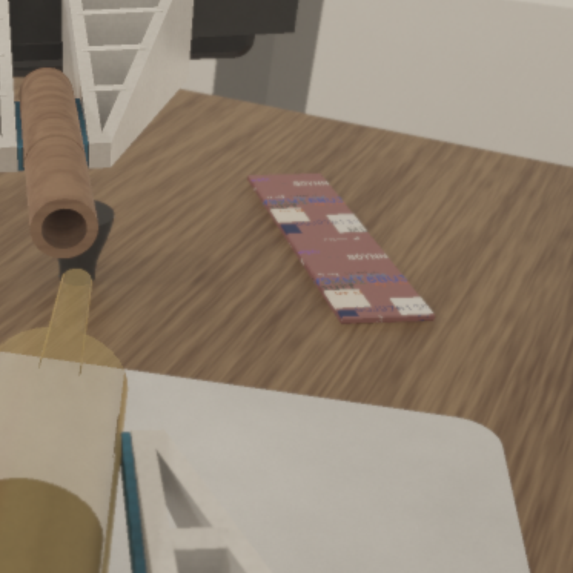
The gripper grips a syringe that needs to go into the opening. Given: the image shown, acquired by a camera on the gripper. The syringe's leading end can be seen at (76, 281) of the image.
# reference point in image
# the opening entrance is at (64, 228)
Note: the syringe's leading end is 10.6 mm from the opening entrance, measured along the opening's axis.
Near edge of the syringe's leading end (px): (75, 268)
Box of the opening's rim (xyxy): [41, 208, 86, 248]
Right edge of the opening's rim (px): (86, 225)
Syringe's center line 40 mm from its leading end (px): (31, 515)
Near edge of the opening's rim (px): (61, 208)
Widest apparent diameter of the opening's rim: 46 px
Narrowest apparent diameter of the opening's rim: 40 px
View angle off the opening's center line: 30.0°
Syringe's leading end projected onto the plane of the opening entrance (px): (70, 238)

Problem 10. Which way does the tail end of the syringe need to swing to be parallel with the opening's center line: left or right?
Right

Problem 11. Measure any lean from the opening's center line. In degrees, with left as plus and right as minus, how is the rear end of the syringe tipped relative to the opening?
+10.4°

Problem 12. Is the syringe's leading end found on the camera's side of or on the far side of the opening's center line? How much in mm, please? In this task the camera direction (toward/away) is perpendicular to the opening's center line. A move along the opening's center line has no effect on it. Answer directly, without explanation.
Far side, 1.5 mm

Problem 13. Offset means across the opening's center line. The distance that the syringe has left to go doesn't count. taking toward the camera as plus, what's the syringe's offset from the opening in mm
-1.5 mm
